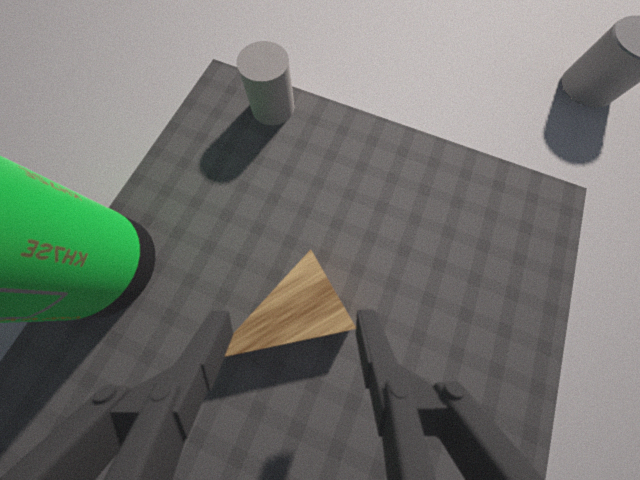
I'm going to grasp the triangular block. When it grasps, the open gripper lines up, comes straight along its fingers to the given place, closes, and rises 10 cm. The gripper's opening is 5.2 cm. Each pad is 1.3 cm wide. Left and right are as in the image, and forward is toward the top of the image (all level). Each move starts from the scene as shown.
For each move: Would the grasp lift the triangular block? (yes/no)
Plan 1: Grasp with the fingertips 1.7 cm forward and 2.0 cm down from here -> no
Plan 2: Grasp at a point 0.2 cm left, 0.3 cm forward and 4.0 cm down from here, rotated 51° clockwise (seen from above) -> yes
